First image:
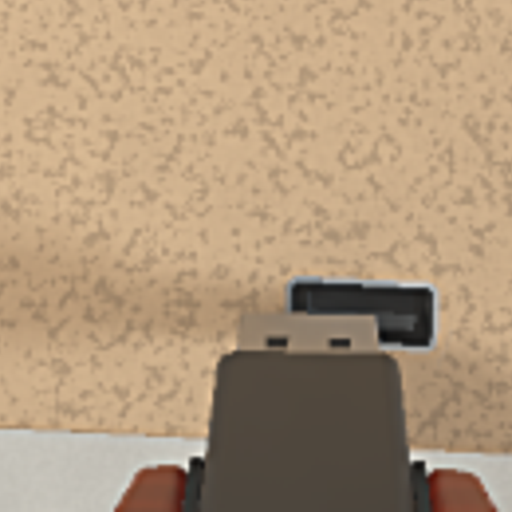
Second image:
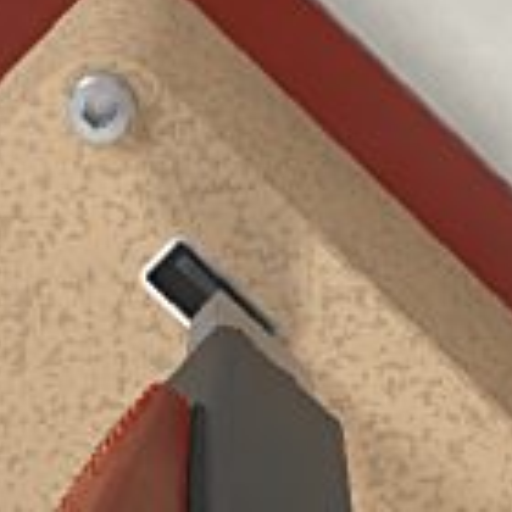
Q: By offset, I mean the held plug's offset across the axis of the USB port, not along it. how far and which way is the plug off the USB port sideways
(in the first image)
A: 4.8 mm left
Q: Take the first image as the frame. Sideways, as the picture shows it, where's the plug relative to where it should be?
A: Too far left
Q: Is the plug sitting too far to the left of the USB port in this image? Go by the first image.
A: Yes
